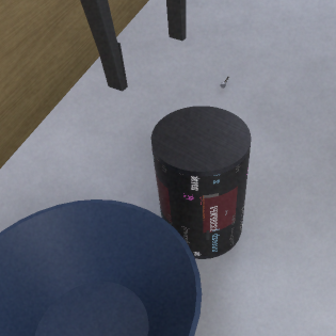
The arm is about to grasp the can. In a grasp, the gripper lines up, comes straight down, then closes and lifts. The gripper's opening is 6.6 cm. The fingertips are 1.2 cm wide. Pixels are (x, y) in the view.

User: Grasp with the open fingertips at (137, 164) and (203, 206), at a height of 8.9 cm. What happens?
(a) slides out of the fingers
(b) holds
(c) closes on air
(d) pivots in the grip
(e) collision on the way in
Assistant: a
